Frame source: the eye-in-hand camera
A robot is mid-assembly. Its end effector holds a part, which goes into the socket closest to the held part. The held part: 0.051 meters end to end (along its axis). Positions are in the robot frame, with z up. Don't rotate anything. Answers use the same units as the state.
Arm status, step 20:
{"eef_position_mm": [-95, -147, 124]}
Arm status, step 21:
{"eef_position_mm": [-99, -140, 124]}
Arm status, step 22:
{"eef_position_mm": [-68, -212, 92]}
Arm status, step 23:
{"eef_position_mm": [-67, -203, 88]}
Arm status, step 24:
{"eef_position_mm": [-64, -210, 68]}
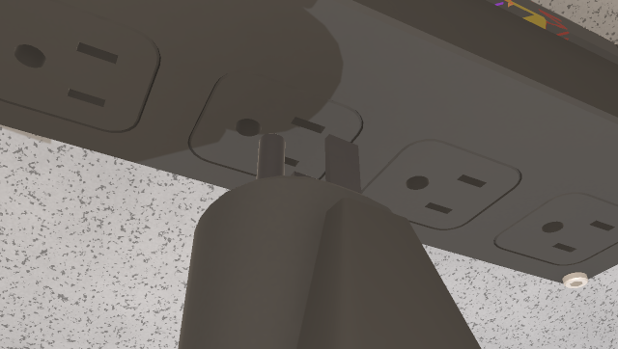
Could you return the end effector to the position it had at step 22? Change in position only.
[-4, -2, 24]
